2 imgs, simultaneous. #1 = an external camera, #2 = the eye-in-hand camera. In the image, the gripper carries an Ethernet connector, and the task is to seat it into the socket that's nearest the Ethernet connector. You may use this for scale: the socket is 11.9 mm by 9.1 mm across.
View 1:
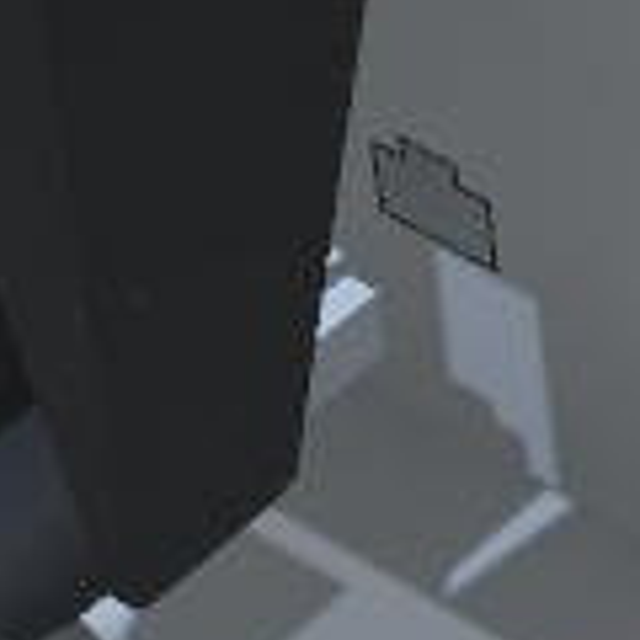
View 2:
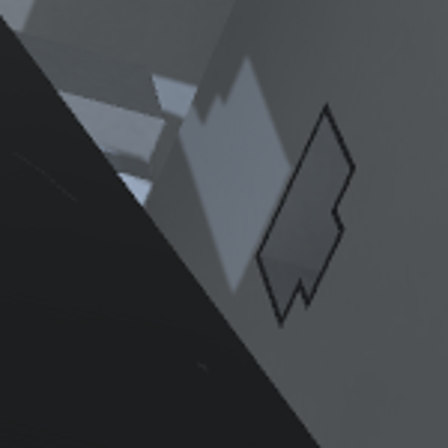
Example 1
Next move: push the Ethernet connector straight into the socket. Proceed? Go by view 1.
Yes. It's lined up and straight, so push it straight in.
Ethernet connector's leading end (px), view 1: (330, 291)
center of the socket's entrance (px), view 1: (434, 206)
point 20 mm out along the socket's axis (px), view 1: (266, 342)
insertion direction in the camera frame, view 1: [0.60, -0.58, 0.55]
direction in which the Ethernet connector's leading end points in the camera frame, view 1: [0.60, -0.58, 0.55]
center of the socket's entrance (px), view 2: (303, 214)
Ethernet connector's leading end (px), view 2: (128, 166)
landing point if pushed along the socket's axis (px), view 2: (303, 214)
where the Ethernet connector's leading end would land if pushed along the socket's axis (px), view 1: (434, 206)
